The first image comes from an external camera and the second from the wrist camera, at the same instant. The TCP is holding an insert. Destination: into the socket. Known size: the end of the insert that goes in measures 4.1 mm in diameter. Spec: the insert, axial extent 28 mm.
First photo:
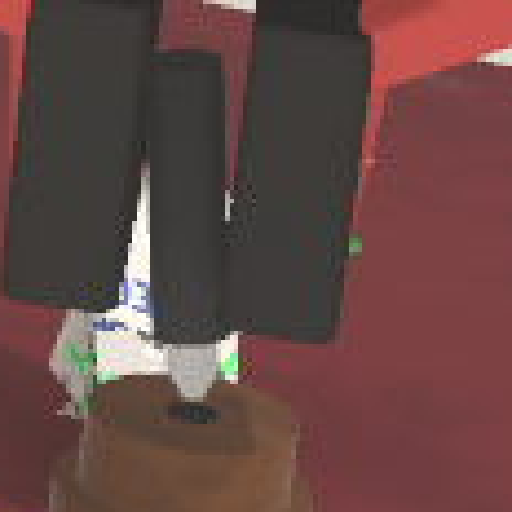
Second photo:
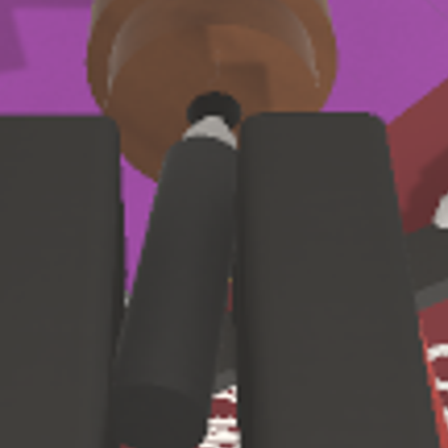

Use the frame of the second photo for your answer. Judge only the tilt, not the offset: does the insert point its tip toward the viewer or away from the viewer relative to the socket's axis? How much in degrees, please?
Away, 1°
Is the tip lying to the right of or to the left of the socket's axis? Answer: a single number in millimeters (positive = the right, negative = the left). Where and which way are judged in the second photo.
-0.1
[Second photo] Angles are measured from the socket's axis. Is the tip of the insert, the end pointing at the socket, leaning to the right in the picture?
Yes
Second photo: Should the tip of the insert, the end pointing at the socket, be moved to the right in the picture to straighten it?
No
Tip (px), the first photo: (193, 396)
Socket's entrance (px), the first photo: (192, 412)
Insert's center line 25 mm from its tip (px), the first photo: (184, 96)
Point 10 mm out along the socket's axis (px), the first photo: (207, 295)
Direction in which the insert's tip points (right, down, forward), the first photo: [0.06, 0.96, 0.28]
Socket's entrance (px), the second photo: (214, 114)
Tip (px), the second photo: (213, 124)
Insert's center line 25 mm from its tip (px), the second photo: (163, 379)
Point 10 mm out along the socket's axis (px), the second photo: (217, 199)
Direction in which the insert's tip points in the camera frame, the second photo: [0.12, -0.55, 0.82]
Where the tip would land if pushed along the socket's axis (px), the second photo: (213, 114)
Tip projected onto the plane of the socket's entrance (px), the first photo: (191, 412)
